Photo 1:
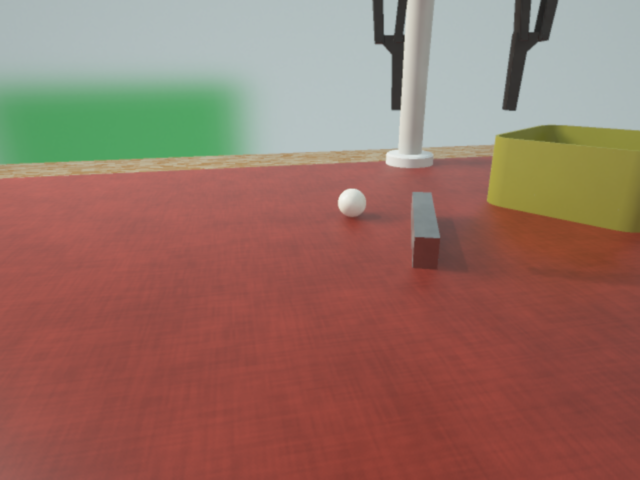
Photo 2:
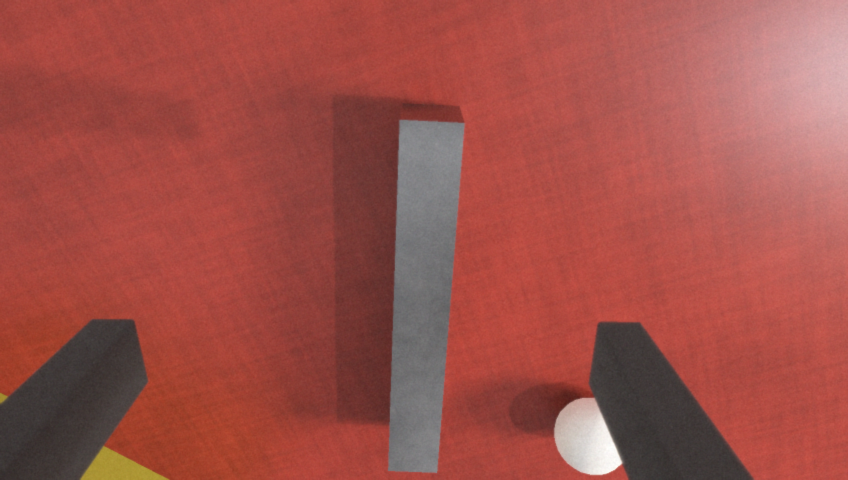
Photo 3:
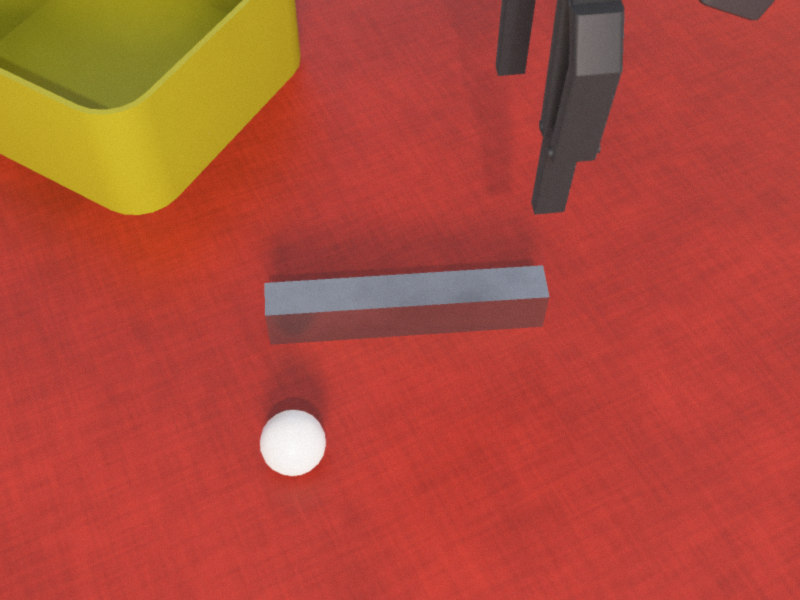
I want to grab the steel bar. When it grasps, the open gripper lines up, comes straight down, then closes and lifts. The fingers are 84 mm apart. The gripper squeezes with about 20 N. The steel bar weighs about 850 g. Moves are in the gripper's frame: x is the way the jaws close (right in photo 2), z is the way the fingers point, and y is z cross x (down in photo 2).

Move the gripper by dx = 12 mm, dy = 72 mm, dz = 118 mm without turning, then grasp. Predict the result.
It's held firmly, and lifts cleanly.
